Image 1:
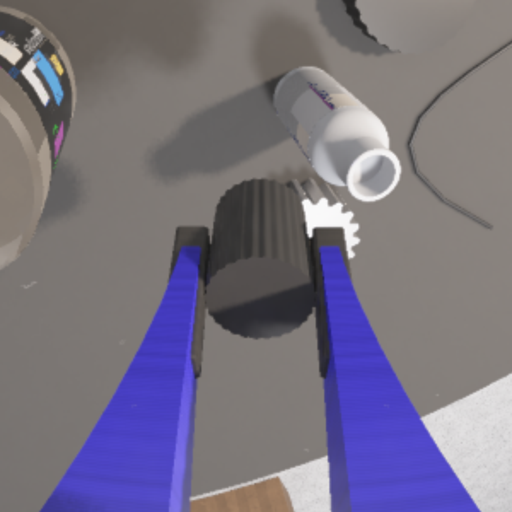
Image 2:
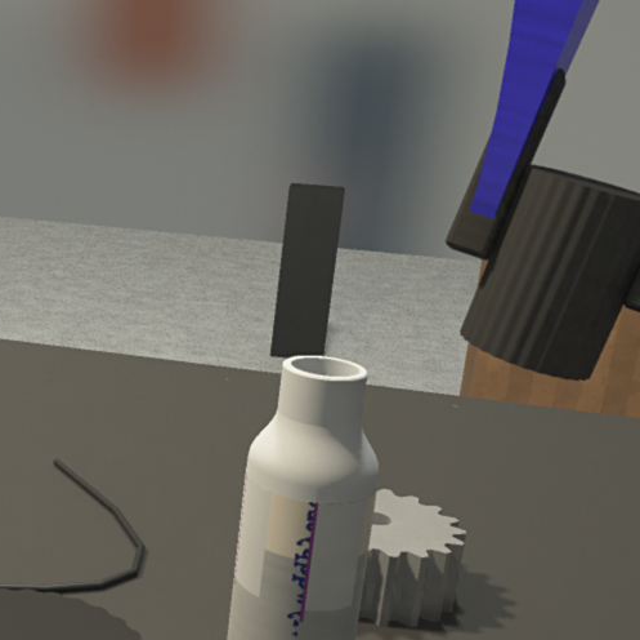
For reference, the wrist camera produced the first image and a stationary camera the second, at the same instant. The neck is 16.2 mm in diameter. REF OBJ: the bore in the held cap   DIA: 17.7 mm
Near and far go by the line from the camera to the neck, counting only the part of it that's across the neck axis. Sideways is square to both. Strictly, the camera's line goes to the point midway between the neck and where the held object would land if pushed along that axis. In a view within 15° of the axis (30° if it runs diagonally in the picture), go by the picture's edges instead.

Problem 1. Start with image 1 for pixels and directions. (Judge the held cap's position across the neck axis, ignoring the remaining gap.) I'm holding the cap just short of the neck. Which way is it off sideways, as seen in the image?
Left.
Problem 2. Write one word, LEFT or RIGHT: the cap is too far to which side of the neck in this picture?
LEFT
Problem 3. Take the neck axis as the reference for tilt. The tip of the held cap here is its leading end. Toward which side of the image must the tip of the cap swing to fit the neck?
Left
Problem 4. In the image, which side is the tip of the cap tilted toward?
Right
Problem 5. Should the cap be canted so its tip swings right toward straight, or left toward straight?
Left
